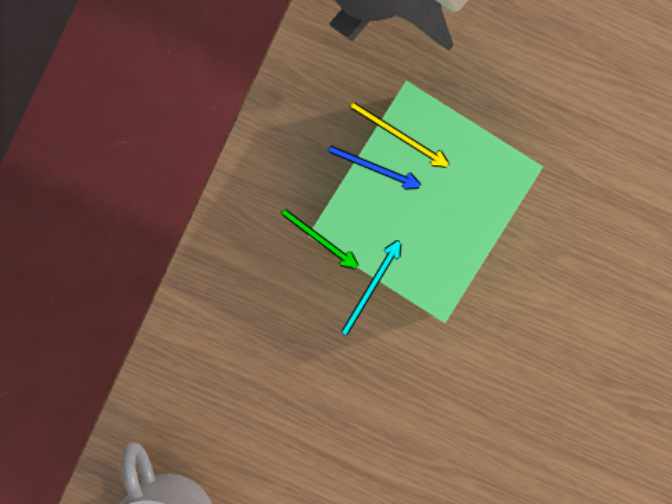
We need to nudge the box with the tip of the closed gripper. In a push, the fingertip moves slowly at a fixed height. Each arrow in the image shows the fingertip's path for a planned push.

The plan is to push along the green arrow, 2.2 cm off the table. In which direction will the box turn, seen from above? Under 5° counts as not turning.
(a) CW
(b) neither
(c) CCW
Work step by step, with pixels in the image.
The push goes from (284, 212) to (354, 265).
In the image, it goes mostly right.
The center of mass is at (421, 203).
The push's line passes below the center of mass.
Pushing right, below the center of mass, turns it counterclockwise.
Answer: c
